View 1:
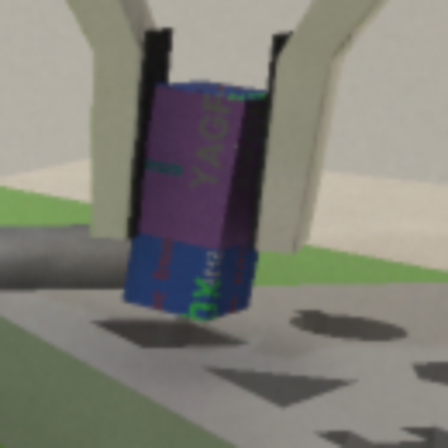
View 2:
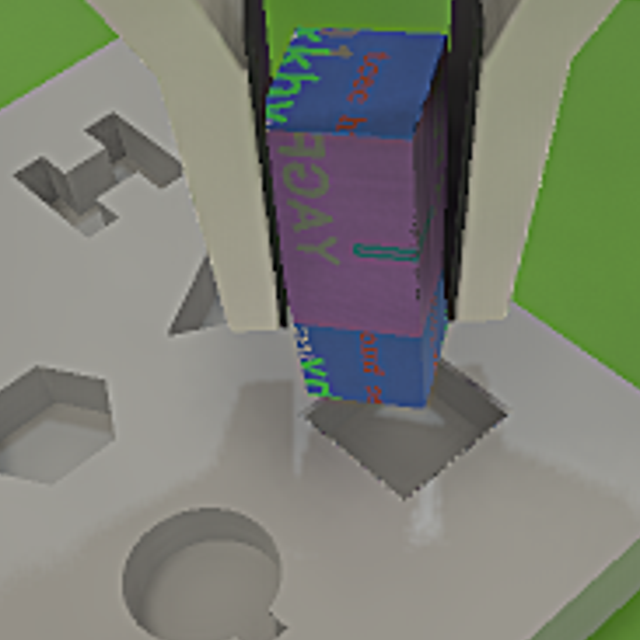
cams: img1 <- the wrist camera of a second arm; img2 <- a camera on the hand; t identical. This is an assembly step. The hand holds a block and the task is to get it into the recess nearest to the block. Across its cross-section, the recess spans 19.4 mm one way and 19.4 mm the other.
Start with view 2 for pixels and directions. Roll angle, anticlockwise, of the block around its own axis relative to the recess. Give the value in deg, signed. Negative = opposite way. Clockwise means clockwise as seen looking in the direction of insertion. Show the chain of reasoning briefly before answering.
Across its bottom, its midline runs from (323, 350) to (437, 364)
Matched to the recess, that would run from (340, 328) to (421, 387)
So it's rolled about 32° anticlockwise
Final answer: 32
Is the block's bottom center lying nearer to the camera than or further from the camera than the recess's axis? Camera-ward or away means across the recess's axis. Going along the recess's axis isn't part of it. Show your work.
View 2: bottom at (379, 357), recess at (405, 412)
View 1: bottom at (185, 305), recess at (168, 332)
Let g be the gap along the axis, d the offset away from view 2's camera, and s the offset to the right in view 2
s ≈ -3.2 mm
In view 2 it looks 7.0 mm out along the axis: 0.65 g + 0.76 d + 0.01 s = 7.0
In view 1 it looks 4.7 mm out along the axis: 0.98 g - 0.21 d + 0.05 s = 4.7
Solving: g = 5.9 mm, d = 4.2 mm
Final answer: Further
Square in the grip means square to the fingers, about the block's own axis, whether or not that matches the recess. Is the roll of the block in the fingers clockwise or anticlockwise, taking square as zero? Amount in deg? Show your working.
Across its bottom, its midline runs from (323, 350) to (437, 364)
Square in the fingers, that would run from (321, 363) to (438, 351)
So it's rolled about 16° clockwise
Final answer: 16° clockwise
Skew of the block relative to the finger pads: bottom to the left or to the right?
Right
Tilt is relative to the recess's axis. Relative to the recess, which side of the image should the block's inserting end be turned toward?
Left
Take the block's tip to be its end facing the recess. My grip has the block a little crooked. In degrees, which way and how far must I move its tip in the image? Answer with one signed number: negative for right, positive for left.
3°
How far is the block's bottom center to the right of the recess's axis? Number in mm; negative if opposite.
-3.2
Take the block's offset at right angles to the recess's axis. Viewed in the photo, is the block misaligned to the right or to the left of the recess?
Left
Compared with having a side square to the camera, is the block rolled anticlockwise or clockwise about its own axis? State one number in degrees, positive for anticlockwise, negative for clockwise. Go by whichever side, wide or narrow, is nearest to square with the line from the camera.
-18
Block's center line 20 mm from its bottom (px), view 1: (206, 185)
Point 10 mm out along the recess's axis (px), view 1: (175, 274)
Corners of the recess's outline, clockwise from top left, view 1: (91, 320), (189, 318), (248, 344), (144, 347)
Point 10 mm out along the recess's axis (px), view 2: (405, 357)
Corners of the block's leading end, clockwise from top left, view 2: (338, 308), (450, 320), (424, 410), (307, 395)
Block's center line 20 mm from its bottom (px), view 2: (365, 221)
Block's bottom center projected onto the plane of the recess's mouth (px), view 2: (381, 389)
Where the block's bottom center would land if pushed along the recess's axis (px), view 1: (180, 339)
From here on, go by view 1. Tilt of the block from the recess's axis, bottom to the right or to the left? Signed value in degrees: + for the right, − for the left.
-2
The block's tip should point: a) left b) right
b
